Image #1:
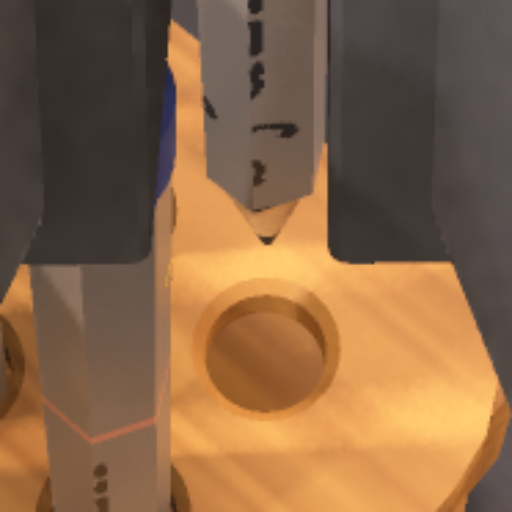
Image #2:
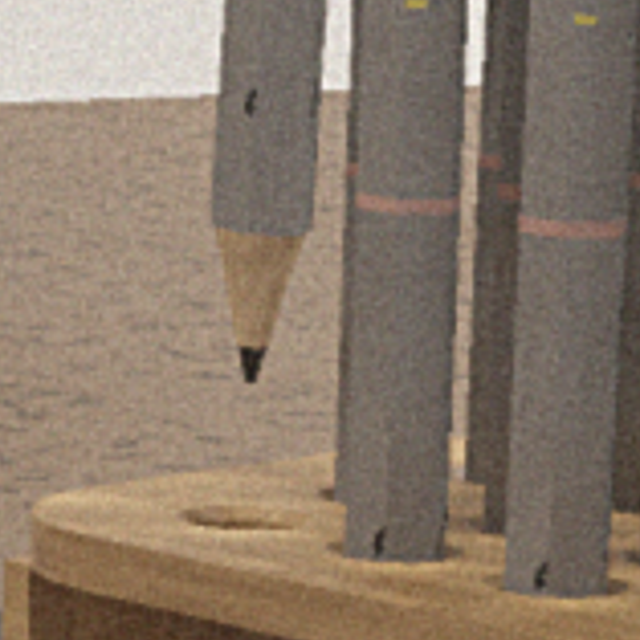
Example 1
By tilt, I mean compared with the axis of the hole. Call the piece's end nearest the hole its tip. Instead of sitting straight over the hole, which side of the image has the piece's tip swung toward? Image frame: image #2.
Left

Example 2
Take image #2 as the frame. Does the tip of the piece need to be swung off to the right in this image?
Yes.

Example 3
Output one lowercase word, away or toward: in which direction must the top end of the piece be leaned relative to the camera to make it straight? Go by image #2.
away

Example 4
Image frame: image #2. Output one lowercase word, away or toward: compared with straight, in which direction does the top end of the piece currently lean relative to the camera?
toward

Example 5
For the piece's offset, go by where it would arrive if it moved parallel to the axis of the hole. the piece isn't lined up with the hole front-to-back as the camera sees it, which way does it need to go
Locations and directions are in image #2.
back, away from the camera

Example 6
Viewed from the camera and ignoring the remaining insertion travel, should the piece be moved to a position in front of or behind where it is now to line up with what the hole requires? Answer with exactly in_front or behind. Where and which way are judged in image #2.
behind
